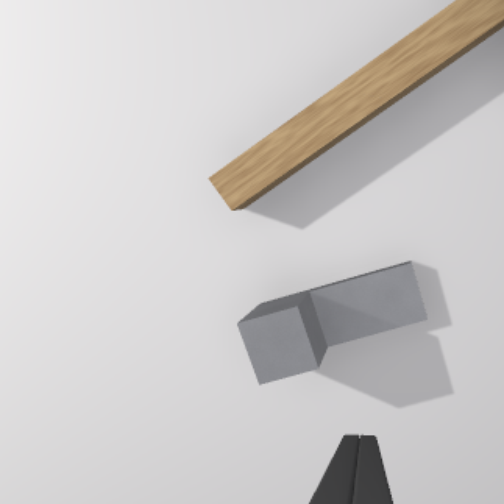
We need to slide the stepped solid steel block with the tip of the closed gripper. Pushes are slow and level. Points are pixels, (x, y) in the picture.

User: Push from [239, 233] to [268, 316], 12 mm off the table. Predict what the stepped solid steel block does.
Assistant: It slides, and turns counterclockwise by about 25° (seen from above).
